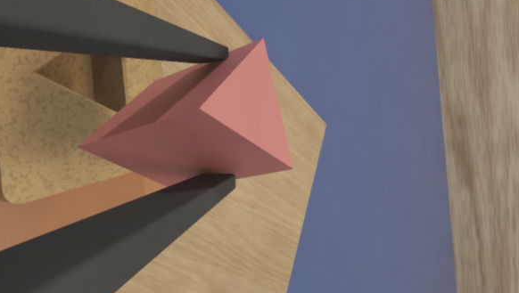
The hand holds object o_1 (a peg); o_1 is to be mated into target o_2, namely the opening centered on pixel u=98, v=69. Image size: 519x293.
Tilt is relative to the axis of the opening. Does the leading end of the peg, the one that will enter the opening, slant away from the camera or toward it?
toward
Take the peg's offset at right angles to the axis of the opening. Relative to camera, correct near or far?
Far
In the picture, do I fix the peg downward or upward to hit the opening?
Fix it upward in the picture.
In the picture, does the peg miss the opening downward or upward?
It misses downward in the picture.
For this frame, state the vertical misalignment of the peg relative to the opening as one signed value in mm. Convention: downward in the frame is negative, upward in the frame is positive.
-24.2 mm
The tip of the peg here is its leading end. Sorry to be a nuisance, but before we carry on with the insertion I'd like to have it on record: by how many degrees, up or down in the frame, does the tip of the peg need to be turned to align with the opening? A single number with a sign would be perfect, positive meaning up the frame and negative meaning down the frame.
+12.1°
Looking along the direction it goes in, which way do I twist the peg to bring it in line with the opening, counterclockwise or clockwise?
Twist it 3.6° counterclockwise.
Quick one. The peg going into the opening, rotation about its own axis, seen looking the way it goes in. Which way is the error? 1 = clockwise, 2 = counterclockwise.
1
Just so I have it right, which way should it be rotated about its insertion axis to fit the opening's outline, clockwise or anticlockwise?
Anticlockwise
